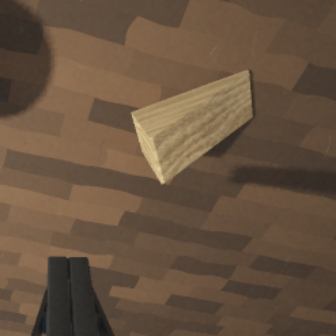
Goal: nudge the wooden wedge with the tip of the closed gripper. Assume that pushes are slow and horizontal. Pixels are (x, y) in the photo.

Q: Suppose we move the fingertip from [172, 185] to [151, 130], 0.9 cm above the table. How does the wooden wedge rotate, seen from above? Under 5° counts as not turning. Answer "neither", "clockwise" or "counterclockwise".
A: clockwise
